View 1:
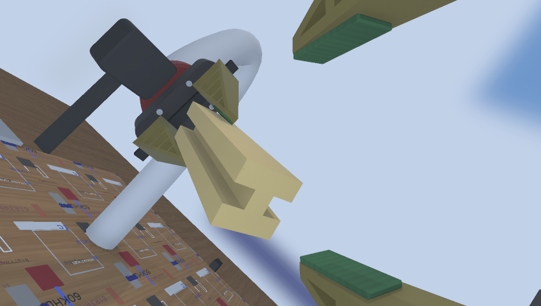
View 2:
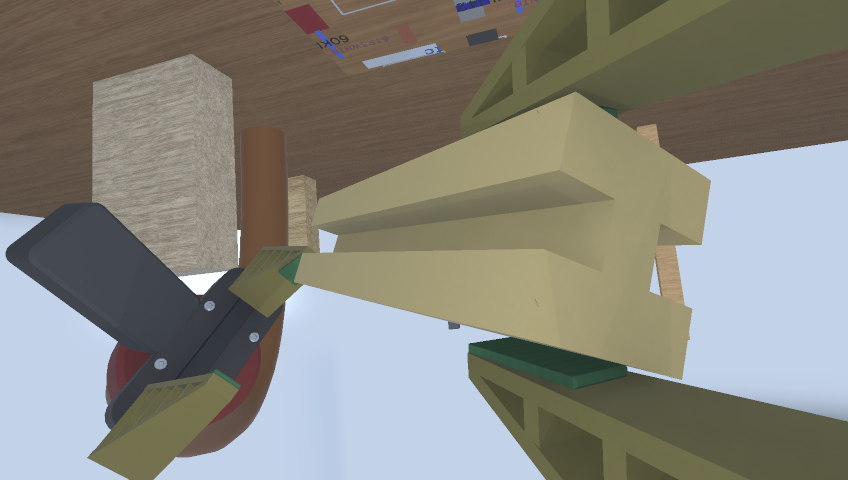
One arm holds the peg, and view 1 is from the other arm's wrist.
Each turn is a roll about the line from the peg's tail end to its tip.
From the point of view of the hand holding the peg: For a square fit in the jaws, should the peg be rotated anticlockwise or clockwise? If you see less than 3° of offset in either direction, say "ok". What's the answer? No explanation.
Anticlockwise

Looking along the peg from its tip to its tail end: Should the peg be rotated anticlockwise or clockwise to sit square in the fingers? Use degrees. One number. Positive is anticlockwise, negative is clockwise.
-18

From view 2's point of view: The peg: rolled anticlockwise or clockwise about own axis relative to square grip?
Clockwise
